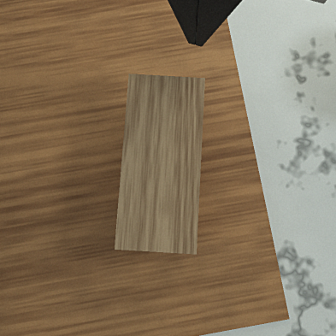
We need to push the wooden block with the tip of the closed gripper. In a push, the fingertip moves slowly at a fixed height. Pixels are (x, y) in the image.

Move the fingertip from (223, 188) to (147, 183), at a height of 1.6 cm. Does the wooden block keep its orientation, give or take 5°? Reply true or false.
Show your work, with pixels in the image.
In the image, it goes mostly left.
The center of mass is at (163, 165).
The push's line passes below the center of mass.
Pushing left, below the center of mass, turns it clockwise.
Answer: false
